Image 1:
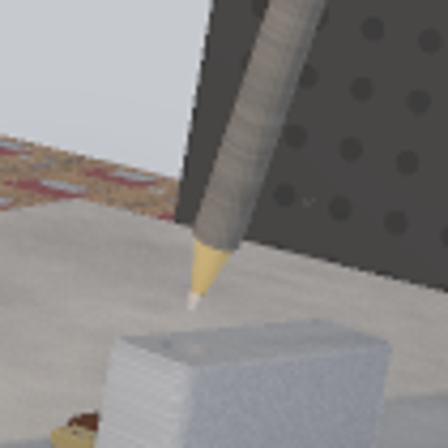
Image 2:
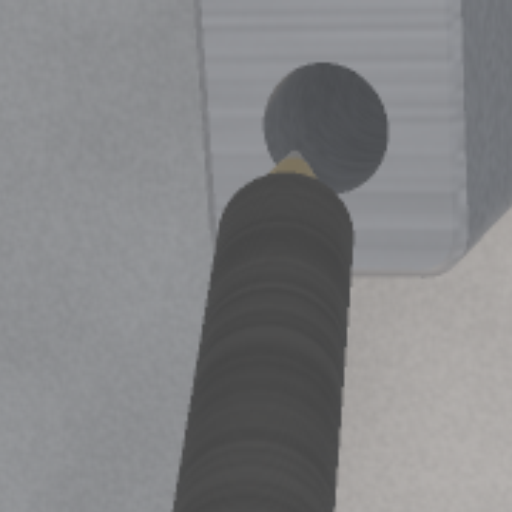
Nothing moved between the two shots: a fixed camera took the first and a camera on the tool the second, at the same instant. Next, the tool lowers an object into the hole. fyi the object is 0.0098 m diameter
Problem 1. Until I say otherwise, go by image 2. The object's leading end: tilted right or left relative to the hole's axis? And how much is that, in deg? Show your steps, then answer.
Leading end at [295, 157]
50 mm back along its center line: [261, 443]
If it were straight, that would be at [44, 360]
The difference has a component of 207.8 px right
At about 14.97 px/mm, that's 207.8 / 14.97 = 13.9 mm
Its back end leans asin(13.9 / 50) = 16° that way, so its leading end points left
Final answer: 16 deg left

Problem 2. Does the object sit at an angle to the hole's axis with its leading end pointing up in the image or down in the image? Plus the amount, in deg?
5 deg up
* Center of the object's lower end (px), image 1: [192, 309]
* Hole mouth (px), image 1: [185, 348]
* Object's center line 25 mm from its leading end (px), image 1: [230, 198]
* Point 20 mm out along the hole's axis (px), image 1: [203, 248]
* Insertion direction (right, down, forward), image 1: [-0.18, 0.98, 0.09]
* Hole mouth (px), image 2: [325, 129]
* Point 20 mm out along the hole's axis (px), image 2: [240, 198]
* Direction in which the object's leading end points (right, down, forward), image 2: [0.10, -0.58, 0.81]
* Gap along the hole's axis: 7.7 mm
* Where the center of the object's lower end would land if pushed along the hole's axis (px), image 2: [326, 131]
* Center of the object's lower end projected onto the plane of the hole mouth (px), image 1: [185, 348]

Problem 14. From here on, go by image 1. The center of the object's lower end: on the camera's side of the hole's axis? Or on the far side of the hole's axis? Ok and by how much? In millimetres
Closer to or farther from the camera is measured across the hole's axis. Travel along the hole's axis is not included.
0.2 mm to the camera's side

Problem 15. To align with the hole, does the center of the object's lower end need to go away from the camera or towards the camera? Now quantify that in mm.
0.2 mm away
